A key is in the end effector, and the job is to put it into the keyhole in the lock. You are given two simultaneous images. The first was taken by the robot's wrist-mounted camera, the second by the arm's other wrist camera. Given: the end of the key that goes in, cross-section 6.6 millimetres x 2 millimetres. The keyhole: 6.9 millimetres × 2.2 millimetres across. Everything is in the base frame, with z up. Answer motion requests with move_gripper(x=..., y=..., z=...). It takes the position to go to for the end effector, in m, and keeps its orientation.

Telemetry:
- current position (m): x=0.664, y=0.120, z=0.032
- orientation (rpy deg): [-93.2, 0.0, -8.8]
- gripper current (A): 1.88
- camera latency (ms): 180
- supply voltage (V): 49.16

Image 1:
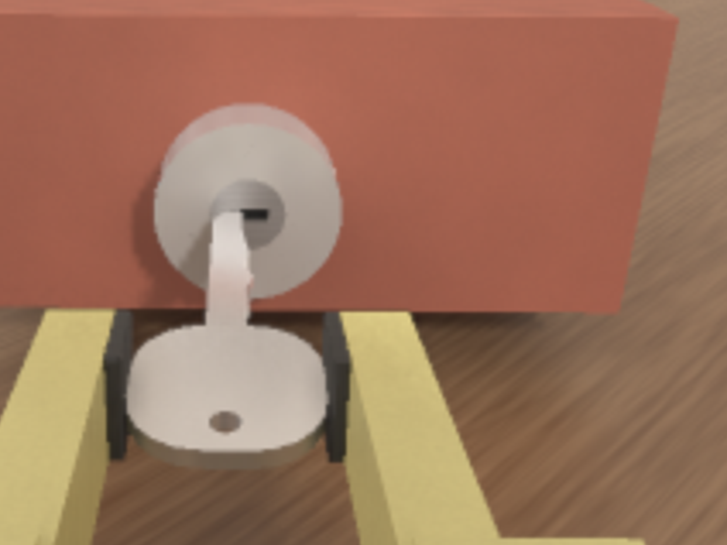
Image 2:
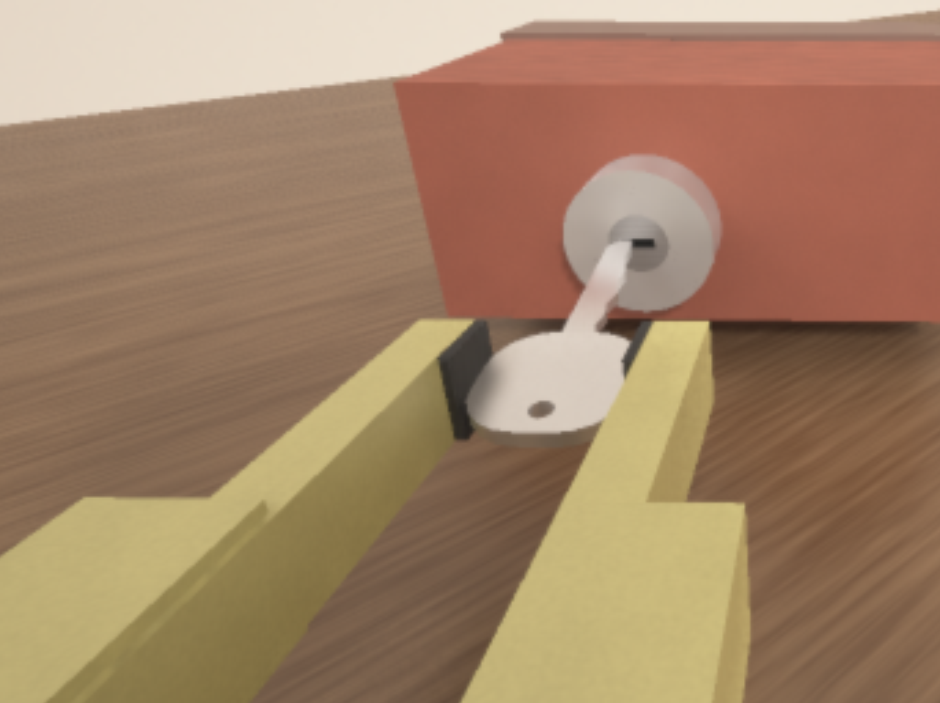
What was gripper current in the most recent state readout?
1.88 A
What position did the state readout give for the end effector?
x=0.664, y=0.120, z=0.032
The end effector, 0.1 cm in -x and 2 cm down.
move_gripper(x=0.663, y=0.120, z=0.012)
